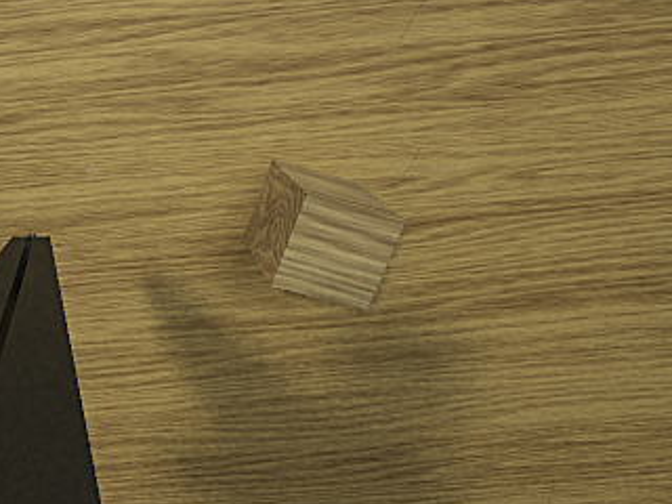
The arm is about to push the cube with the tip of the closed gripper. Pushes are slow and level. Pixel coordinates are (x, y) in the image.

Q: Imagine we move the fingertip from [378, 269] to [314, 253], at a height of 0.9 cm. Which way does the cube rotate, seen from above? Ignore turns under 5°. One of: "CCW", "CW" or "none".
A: CW
